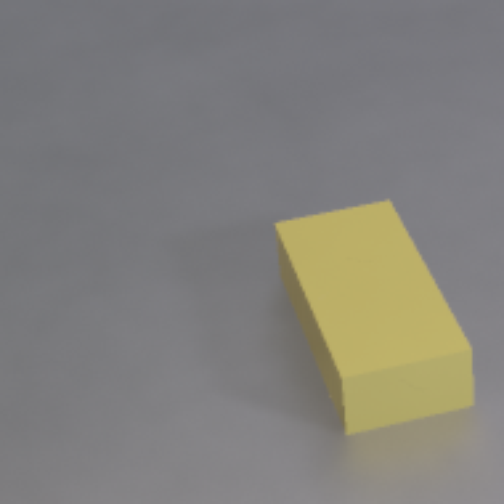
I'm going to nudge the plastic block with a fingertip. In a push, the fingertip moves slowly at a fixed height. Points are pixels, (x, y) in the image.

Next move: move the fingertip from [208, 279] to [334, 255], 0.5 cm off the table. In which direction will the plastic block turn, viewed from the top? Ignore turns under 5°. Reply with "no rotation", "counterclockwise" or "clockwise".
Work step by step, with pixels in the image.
In the image, it goes mostly right.
The center of mass is at [369, 310]. Projected to the push's height, it's at [369, 316].
The push's line passes above the center of mass.
Pushing right, above the center of mass, turns it clockwise.
Answer: clockwise
